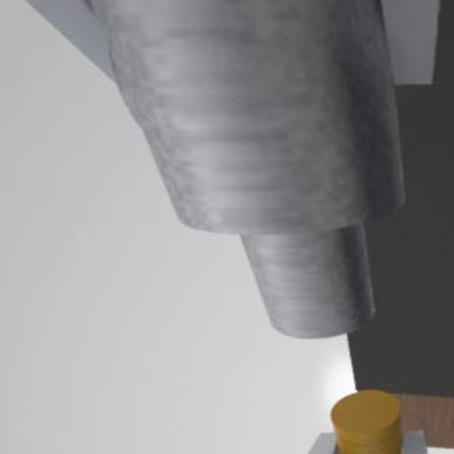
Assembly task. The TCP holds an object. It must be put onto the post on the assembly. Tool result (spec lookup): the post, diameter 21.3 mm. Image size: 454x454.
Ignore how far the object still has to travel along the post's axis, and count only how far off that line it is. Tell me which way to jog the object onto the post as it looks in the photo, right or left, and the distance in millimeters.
Right, 6 millimeters
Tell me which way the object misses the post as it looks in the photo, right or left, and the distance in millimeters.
Left, 6 millimeters
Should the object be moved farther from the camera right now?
No
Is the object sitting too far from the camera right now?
Yes
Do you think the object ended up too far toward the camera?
No
